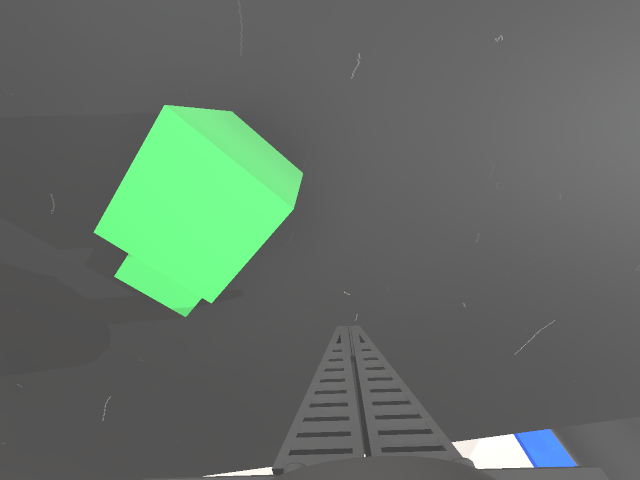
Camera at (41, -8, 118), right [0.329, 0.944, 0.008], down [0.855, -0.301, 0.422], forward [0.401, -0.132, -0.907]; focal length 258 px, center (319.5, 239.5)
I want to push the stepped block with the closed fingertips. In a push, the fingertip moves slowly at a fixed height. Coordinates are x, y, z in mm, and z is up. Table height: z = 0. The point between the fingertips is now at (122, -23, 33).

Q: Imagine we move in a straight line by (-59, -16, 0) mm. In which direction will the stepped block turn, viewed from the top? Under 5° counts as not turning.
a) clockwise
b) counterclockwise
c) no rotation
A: b
